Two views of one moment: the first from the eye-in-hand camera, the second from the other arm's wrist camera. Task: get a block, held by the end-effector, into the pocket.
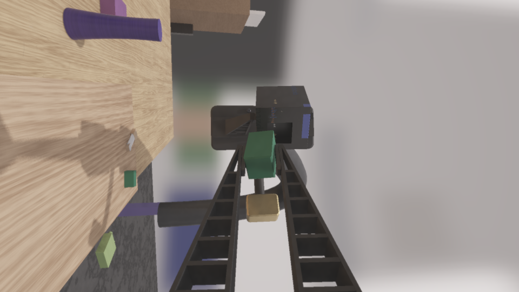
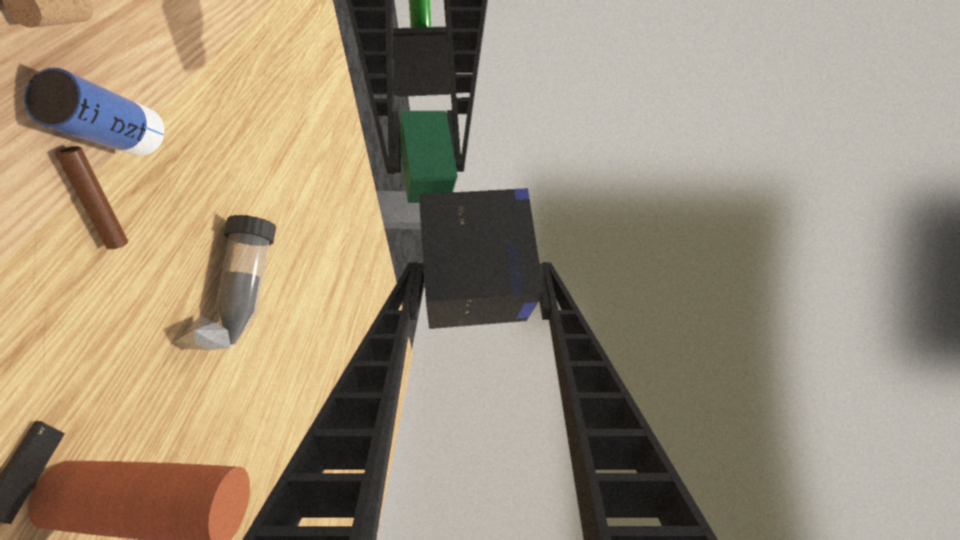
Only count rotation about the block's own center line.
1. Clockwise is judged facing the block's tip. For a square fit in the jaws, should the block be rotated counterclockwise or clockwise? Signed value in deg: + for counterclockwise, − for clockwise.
+8
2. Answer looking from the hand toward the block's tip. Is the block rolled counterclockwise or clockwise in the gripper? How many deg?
counterclockwise, 8 deg
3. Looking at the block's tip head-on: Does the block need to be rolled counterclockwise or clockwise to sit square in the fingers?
counterclockwise
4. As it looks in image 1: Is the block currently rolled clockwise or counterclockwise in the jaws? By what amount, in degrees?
counterclockwise, 8 deg
